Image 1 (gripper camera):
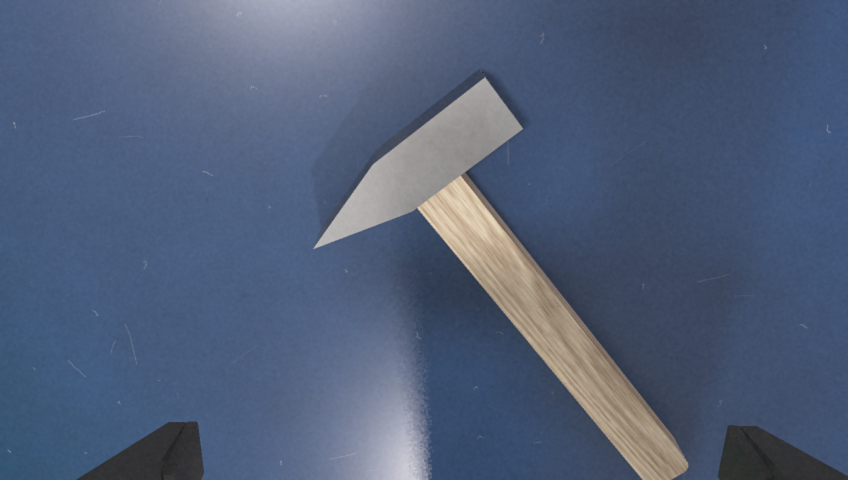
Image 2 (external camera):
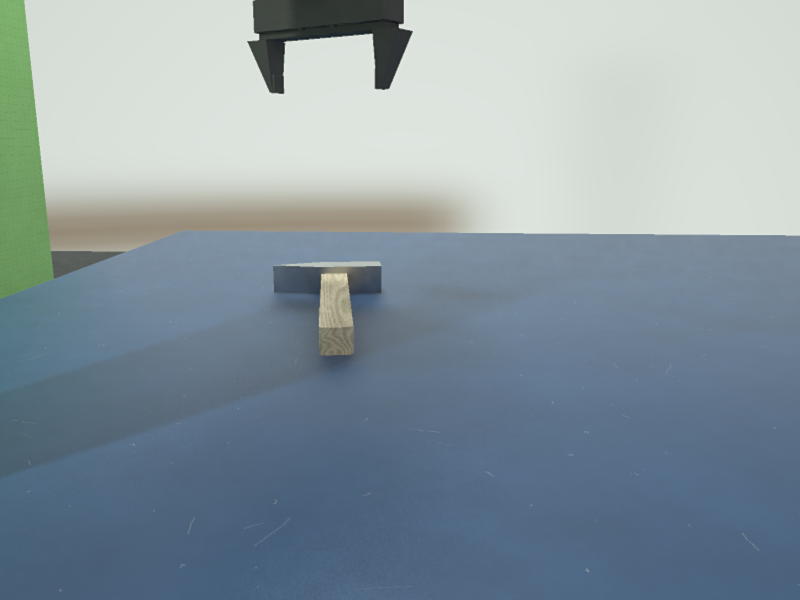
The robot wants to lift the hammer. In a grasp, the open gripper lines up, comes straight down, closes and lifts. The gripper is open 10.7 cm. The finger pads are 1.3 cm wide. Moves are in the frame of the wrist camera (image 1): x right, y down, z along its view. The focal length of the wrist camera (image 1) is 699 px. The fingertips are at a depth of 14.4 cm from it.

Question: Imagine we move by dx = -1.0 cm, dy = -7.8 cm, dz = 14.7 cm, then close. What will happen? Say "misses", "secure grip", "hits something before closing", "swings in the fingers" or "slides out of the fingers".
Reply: secure grip

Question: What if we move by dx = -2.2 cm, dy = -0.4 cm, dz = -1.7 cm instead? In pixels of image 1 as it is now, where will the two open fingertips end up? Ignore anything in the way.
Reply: (47, 455) and (638, 458)

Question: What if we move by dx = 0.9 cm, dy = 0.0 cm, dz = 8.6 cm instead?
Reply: (311, 369) and (637, 371)
